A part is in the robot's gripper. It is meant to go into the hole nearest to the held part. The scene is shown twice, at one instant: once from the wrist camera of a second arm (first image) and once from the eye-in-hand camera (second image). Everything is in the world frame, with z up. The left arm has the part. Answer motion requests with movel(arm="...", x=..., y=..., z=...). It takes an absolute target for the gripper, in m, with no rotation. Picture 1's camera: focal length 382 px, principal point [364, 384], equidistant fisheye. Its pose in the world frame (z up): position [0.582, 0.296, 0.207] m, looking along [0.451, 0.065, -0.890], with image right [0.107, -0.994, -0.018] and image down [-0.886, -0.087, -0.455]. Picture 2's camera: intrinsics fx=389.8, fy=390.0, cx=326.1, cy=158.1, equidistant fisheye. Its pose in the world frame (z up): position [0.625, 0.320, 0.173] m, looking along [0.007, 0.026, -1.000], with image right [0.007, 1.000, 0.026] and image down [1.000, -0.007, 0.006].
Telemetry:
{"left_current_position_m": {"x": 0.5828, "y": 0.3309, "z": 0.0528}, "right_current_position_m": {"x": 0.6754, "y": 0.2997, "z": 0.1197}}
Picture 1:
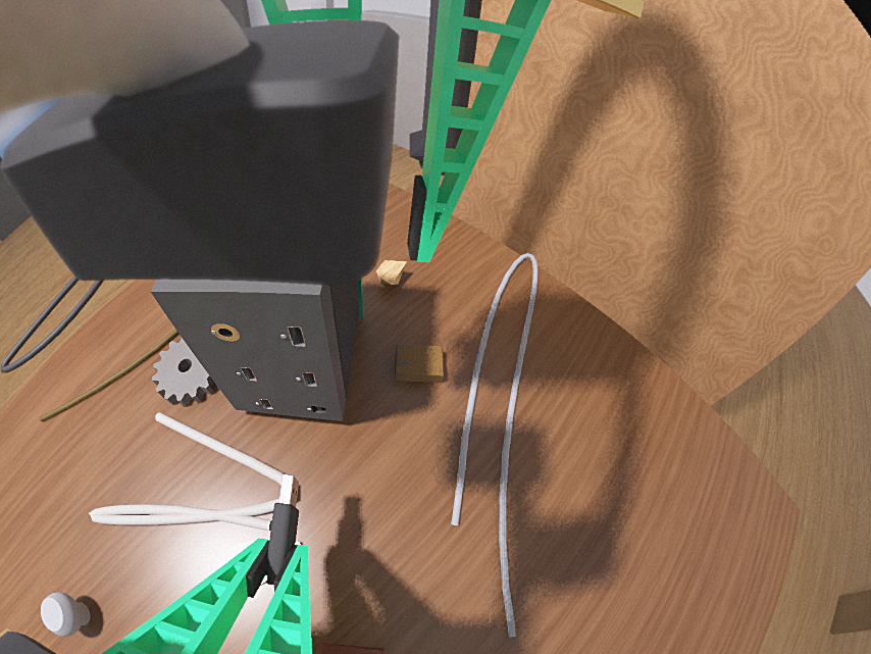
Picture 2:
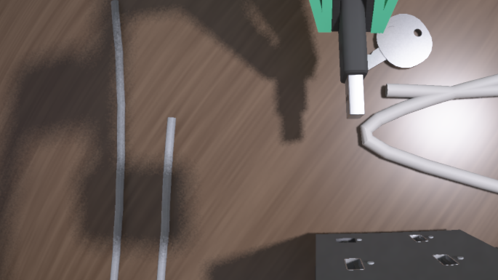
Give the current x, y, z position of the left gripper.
{"x": 0.5828, "y": 0.3309, "z": 0.0528}
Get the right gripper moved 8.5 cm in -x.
movel(arm="right", x=0.5904, y=0.2997, z=0.1197)
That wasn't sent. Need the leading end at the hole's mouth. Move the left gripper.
movel(arm="left", x=0.6277, y=0.3303, z=0.0545)
